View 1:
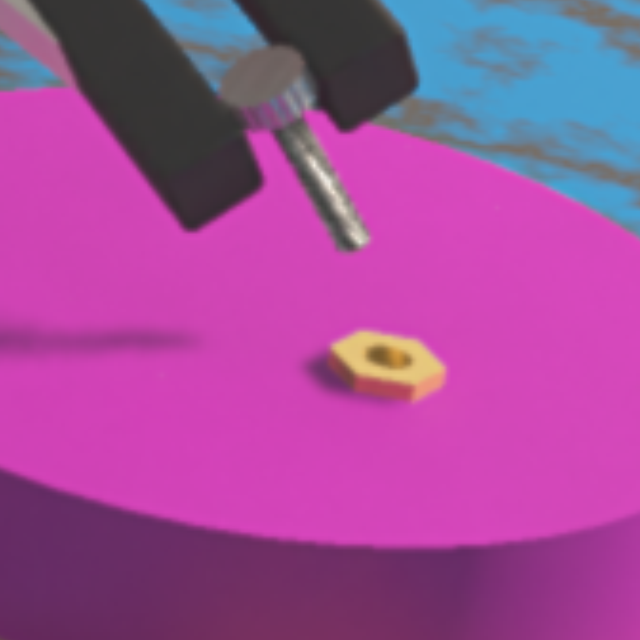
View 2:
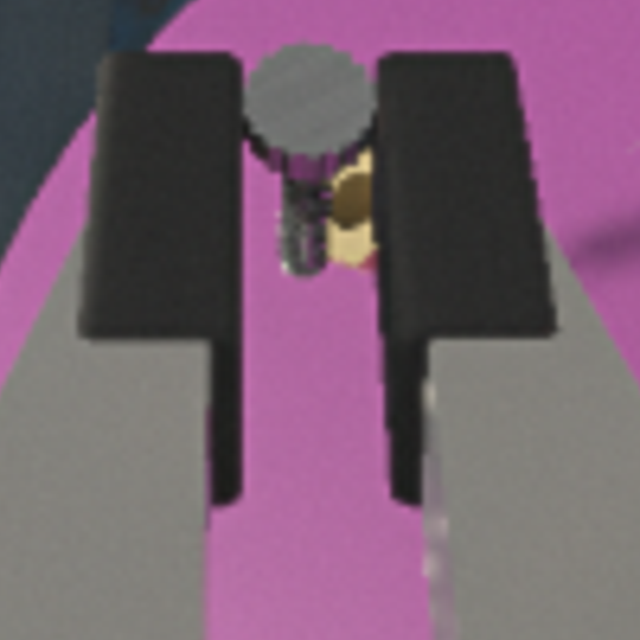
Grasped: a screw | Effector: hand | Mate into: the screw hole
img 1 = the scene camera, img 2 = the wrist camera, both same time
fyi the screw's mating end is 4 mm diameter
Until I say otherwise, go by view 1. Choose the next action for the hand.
Swing the screw's back end 29 degrees to the right and 20 degrees further from the camera, pivoting on its leading end. Move the screw 5.5 mm to the right and 7.5 mm nearer to the camera. Then guide it straight in.
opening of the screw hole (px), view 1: (387, 357)
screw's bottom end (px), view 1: (353, 241)
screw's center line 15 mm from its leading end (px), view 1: (297, 142)
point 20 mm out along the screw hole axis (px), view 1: (416, 188)
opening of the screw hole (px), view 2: (354, 200)
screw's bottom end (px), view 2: (304, 257)
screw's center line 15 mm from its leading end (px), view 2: (307, 164)
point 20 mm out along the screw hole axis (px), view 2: (213, 104)
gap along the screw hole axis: 9.1 mm
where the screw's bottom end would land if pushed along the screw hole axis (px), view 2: (367, 297)
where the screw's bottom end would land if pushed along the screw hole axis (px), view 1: (341, 316)
